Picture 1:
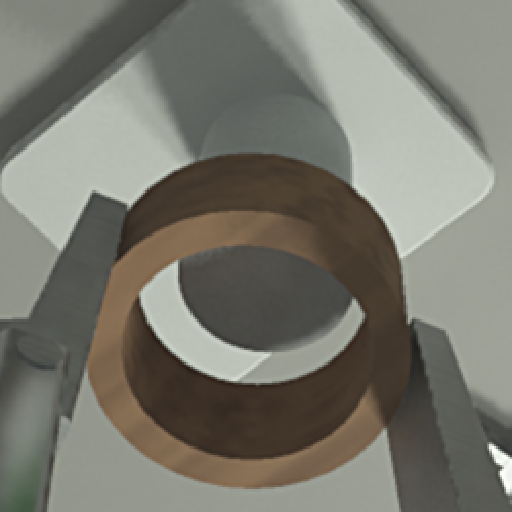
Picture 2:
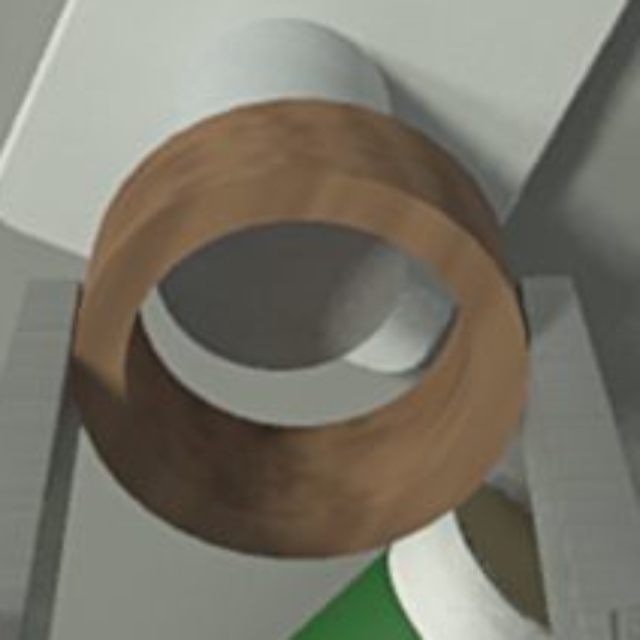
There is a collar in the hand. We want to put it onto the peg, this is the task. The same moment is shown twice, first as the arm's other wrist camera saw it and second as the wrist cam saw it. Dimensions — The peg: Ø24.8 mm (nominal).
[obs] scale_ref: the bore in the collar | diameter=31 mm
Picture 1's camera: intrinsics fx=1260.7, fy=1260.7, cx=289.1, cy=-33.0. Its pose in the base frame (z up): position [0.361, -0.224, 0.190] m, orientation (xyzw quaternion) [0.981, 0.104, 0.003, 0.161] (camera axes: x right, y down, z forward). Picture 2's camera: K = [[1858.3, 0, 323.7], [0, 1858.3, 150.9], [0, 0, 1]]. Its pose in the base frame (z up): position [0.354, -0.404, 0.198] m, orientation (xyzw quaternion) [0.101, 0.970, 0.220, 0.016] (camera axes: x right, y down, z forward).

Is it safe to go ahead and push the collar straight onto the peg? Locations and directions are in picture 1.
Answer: Yes. It's lined up and straight, so push it straight on.
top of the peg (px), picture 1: (267, 276)
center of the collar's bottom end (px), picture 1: (253, 286)
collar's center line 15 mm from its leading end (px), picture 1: (247, 354)
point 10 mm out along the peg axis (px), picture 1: (263, 318)
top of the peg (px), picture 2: (279, 262)
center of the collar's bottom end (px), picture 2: (300, 289)
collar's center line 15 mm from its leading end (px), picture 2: (300, 374)
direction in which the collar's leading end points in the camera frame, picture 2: [-0.01, -0.43, 0.90]
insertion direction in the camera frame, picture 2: [-0.01, -0.43, 0.90]
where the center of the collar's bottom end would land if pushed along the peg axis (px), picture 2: (300, 267)
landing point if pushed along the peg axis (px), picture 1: (255, 268)
